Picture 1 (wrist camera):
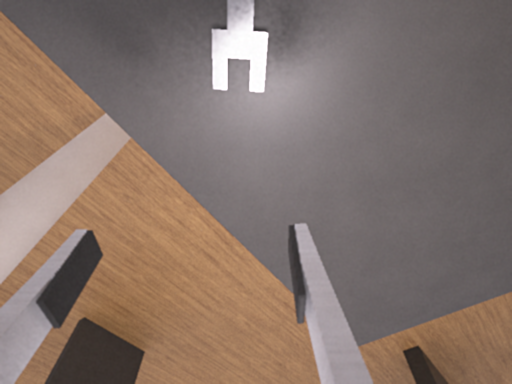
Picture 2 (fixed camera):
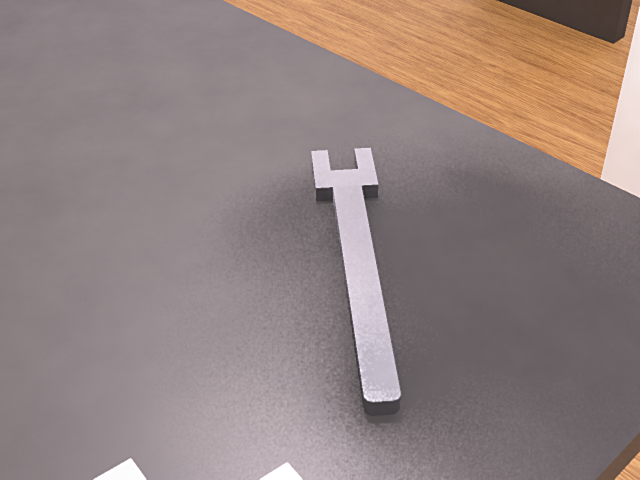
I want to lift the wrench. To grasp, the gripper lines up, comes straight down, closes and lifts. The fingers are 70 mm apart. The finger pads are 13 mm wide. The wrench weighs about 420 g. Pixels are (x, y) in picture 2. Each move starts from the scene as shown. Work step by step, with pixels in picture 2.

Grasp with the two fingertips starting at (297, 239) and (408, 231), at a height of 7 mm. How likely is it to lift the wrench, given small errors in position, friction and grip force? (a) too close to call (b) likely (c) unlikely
Way in: clear.
The fingers overlap it by 5 mm from their tips.
Width at the pads: 18 mm
Once gripped, the pads press on it head-on.
Weight: about 420 g
Center of mass: (356, 250), 14 mm horizontally from the middle of where it's gripped
The pads can hold that.
Answer: b

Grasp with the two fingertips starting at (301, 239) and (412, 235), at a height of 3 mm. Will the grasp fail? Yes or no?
Way in: clear.
The fingers overlap it by 8 mm from their tips.
Width at the pads: 18 mm
Once gripped, the pads press on it head-on.
Weight: about 420 g
Center of mass: (356, 250), 16 mm horizontally from the middle of where it's gripped
The pads can hold that.
Answer: No

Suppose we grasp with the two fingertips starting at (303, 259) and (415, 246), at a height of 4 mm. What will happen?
Way in: clear.
The fingers overlap it by 7 mm from their tips.
Width at the pads: 19 mm
Once gripped, the pads press on it head-on.
Weight: about 420 g
Center of mass: (356, 250), 1 mm horizontally from the middle of where it's gripped
The pads can hold that.
Answer: It's held firmly, and lifts cleanly.

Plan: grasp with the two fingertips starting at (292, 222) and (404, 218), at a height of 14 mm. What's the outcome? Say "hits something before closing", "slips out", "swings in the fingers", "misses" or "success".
Way in: clear.
Between the pads: nothing. They close 3 mm short of it.
Answer: misses

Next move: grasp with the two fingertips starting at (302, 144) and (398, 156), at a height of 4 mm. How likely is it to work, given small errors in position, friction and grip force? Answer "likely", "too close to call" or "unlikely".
Way in: clear.
The fingers overlap it by 7 mm from their tips.
They only catch its edge, so the first finger pushes it aside.
Answer: unlikely

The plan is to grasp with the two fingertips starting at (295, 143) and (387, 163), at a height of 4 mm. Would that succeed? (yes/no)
Way in: clear.
The fingers overlap it by 7 mm from their tips.
They meet a corner or a slope.
That's too steep for friction to hold.
Answer: no
